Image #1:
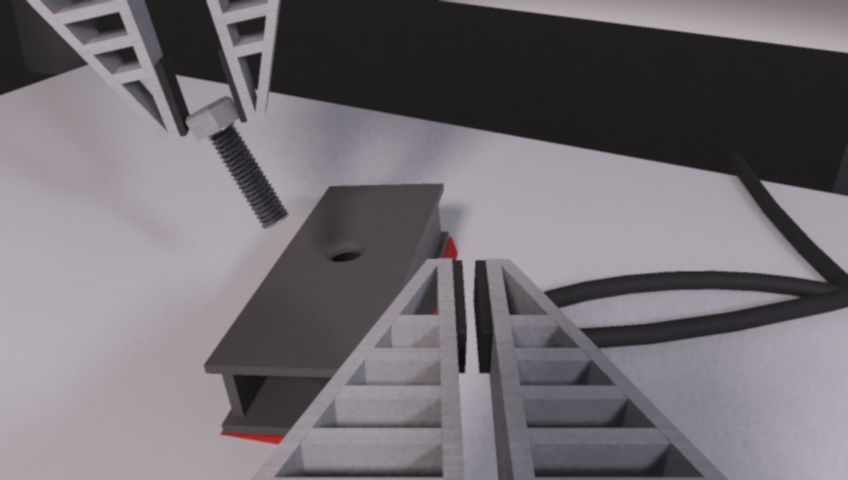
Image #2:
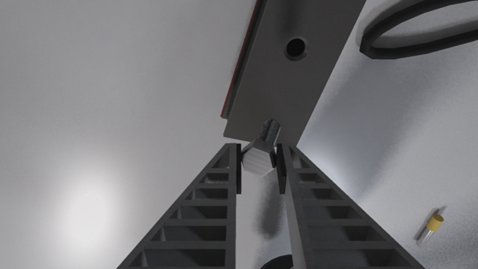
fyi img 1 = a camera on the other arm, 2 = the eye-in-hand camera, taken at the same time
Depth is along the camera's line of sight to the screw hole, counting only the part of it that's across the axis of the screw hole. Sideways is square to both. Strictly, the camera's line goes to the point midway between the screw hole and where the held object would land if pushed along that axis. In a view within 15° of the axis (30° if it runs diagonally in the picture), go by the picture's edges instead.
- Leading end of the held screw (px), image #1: (276, 221)
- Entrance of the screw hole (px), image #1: (345, 251)
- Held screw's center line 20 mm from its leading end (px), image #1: (235, 154)
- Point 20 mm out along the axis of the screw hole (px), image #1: (334, 192)
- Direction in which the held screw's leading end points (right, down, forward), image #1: [0.46, 0.84, 0.31]
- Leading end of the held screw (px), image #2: (272, 126)
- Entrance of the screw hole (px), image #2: (296, 48)
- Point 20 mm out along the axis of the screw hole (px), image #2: (306, 65)
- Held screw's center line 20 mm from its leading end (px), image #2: (264, 145)
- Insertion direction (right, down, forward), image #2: [-0.09, -0.57, 0.82]
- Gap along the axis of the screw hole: 25.7 mm
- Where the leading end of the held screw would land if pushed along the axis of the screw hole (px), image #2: (264, 99)
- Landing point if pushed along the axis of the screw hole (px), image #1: (294, 304)

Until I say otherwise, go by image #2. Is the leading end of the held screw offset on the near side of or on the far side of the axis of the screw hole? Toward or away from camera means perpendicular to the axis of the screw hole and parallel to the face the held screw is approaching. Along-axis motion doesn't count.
Far side

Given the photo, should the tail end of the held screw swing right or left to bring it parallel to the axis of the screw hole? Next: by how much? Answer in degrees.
14.3 deg right

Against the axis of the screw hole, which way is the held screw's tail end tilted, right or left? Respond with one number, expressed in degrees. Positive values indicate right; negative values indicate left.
-14.3

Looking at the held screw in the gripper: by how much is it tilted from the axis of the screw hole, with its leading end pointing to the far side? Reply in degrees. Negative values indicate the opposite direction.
+17.0

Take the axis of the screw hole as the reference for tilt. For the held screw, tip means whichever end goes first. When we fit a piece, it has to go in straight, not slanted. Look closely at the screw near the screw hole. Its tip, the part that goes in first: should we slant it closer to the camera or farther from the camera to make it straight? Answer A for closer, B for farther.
A

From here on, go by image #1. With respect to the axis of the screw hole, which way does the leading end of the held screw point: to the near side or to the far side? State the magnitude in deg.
11.6 deg to the near side

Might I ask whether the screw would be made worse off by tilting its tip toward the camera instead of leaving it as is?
Yes
